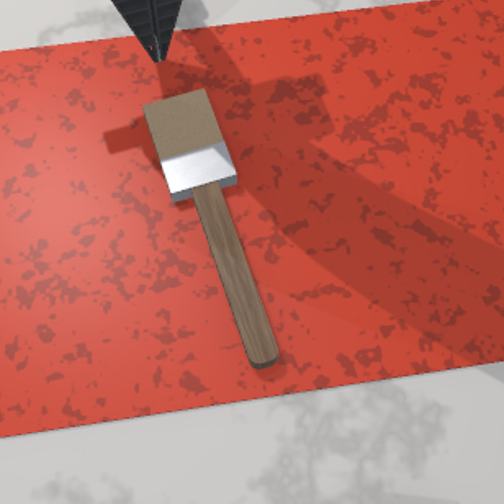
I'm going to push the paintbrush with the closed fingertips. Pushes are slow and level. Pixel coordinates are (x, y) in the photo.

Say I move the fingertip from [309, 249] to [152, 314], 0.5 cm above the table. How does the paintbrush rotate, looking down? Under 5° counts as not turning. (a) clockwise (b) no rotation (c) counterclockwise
a
